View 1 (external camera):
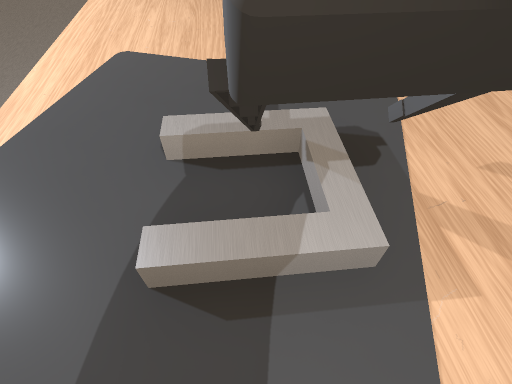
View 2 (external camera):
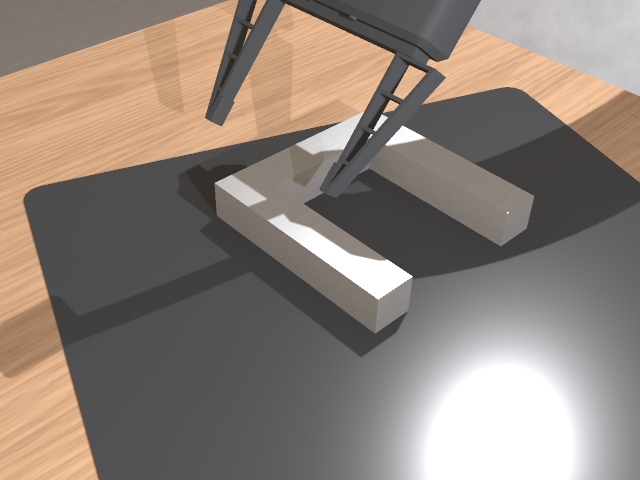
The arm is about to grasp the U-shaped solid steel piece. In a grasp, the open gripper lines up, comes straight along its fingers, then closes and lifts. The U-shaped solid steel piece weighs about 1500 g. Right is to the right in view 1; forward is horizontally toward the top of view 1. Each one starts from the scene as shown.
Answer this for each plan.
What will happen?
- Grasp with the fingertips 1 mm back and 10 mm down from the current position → It slips out of the fingers as they lift.
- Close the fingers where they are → The fingers miss it, and close on air.
